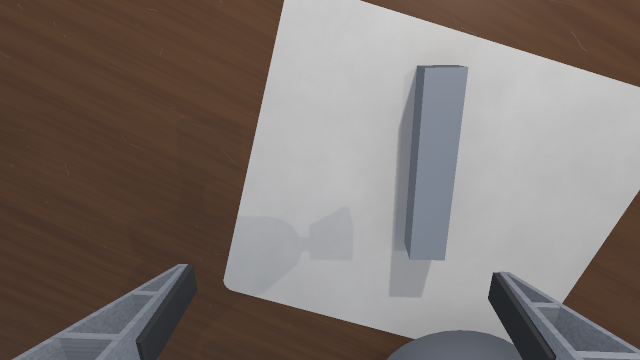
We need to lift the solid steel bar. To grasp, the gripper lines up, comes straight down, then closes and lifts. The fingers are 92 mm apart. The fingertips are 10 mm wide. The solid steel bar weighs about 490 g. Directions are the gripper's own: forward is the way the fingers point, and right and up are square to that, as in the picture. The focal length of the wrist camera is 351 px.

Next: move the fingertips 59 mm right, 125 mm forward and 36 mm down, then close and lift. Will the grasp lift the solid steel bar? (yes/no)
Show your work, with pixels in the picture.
Open fingertips: [358, 210] and [498, 212]
Their height above the table: 9 mm
Way in: clear.
The fingers overlap it by 13 mm from their tips.
Width at the pads: 22 mm
Once gripped, the pads press on it head-on.
Weight: about 490 g
Center of mass: [431, 167], 32 mm horizontally from the middle of where it's gripped
The pads can hold that.
Answer: yes

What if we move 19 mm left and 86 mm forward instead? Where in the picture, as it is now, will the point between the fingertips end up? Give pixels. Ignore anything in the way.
[304, 181]

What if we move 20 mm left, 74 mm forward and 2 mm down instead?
[300, 192]

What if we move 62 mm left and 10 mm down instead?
[153, 301]
